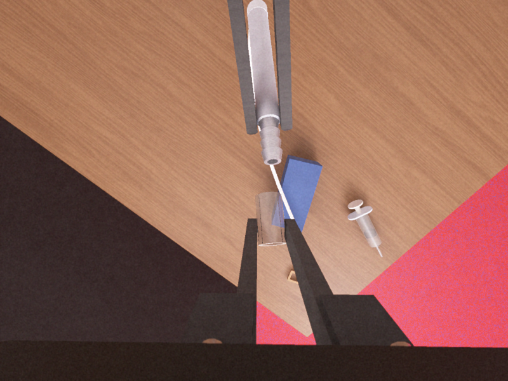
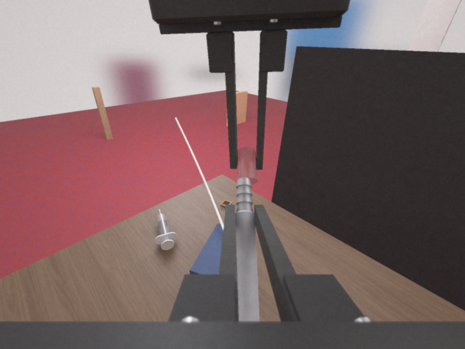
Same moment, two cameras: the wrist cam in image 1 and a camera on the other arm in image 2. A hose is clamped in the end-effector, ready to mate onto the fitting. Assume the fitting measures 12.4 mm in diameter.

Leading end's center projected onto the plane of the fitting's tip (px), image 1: (266, 180)

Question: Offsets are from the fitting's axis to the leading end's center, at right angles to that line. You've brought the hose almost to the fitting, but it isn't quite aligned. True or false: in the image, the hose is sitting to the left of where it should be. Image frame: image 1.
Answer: True

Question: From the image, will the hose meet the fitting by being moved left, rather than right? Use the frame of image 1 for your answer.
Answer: No
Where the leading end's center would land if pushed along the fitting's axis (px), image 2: (247, 193)
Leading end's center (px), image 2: (247, 181)

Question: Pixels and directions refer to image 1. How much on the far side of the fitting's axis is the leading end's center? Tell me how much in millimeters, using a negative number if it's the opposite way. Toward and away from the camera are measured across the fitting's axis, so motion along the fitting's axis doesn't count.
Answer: +29

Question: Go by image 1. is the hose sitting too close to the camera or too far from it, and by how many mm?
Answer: too far from the camera, 29 mm
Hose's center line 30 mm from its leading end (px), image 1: (272, 241)
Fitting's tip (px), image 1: (272, 161)
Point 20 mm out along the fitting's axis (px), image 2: (243, 157)

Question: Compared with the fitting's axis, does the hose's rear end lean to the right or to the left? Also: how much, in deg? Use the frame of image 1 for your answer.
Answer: 0°

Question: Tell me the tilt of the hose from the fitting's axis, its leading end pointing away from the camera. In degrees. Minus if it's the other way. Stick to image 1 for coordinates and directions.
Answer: 0
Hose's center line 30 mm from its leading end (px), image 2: (246, 153)
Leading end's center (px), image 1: (268, 195)
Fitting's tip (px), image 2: (243, 180)

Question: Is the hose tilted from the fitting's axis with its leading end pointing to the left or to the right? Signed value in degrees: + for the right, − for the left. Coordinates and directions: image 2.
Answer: 0

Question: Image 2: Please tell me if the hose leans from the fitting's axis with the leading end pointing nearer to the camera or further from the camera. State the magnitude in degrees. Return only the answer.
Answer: 0°
